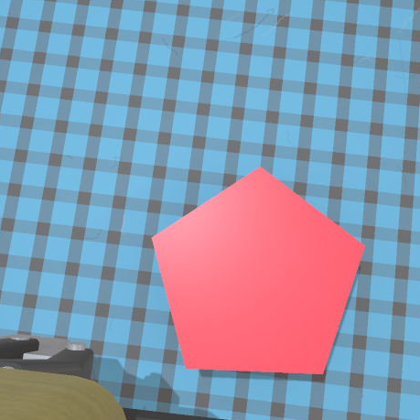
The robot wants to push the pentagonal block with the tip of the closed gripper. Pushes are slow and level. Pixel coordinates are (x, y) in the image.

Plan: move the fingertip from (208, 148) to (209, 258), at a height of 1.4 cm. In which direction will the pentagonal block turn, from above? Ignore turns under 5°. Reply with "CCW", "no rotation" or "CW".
CCW
